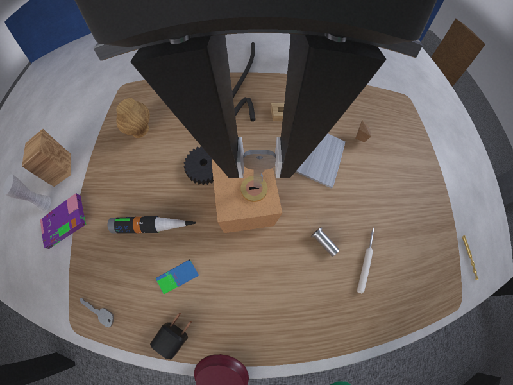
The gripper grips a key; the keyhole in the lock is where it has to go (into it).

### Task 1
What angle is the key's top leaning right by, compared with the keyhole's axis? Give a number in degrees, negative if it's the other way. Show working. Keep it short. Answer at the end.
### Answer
Tip at (258, 186)
50 mm back along its center line: (259, 153)
If it were straight, that would be at (262, 154)
The difference has a component of 3.1 px left
At about 1.73 px/mm, that's 3.1 / 1.73 = 1.8 mm
Its top leans asin(1.8 / 50) = 2° that way, so its tip points right
Final answer: -2
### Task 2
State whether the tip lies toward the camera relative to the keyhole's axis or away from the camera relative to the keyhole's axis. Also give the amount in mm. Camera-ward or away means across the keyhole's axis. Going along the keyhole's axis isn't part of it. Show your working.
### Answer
Tip at (258, 186), keyhole at (254, 187)
Gap along the axis ≈ 0.2 mm
Pushed straight in, it lands at (258, 187)
Its miss has a component of 1.4 px away from the camera
Scale that way ≈ 1.17 px/mm
Offset = 1.4 / 1.17 = 1.2 mm
Final answer: away, 1.2 mm
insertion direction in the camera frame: [-0.03, 0.36, 0.93]
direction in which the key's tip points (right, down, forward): [0.01, 0.37, 0.93]
